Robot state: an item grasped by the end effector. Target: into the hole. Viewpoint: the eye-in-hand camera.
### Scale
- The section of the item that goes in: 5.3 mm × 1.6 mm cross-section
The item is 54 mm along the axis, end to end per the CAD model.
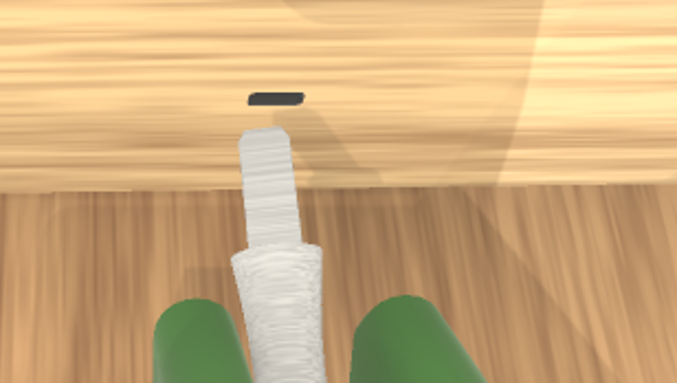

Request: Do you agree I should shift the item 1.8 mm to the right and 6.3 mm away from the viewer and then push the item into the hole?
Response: Not yet. Twist the item 12 deg clockwise, as seen from its tail end. Then make that move, and guide it straight in.
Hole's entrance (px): (276, 99)
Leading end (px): (262, 131)
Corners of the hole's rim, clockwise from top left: (250, 93), (304, 92), (300, 104), (247, 105)
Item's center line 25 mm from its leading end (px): (287, 358)
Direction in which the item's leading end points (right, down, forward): [-0.02, -0.89, 0.45]
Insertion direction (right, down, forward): [-0.02, -0.89, 0.45]
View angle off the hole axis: 57 deg
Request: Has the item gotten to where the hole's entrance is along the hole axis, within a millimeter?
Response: No
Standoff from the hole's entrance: 7.7 mm
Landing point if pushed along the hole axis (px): (256, 69)
